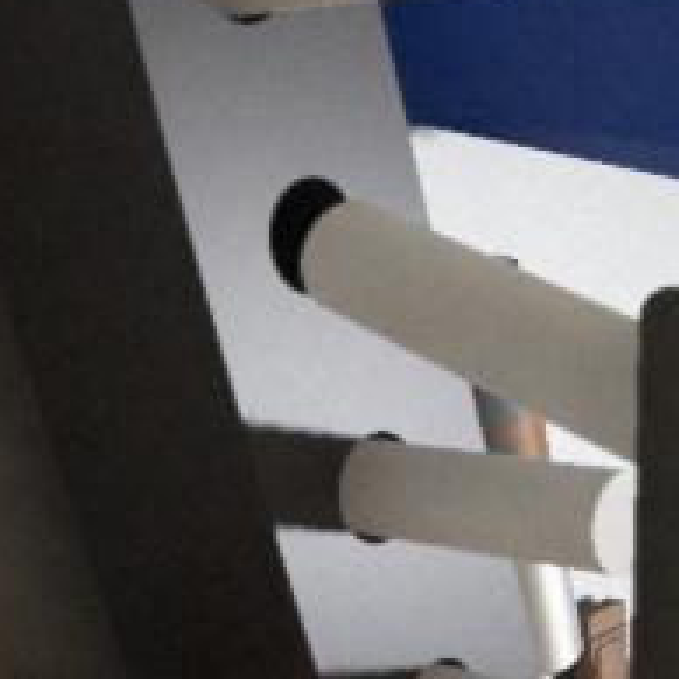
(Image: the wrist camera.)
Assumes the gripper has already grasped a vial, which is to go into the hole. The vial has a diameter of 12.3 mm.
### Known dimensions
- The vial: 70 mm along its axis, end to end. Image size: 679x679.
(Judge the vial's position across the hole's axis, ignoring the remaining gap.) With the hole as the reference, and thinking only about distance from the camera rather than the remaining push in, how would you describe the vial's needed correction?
Further from the camera
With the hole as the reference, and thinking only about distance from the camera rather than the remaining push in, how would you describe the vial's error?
Closer to the camera than the target
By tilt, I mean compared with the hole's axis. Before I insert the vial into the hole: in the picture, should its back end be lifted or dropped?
Lifted
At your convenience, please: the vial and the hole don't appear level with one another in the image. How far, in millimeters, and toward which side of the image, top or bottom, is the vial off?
Toward the bottom, 1.7 mm
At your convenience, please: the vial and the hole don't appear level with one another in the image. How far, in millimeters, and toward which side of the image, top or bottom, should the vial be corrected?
Toward the top, 1.7 mm
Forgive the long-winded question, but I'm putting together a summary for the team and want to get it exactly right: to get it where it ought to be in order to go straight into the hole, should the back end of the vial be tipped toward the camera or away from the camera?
Away
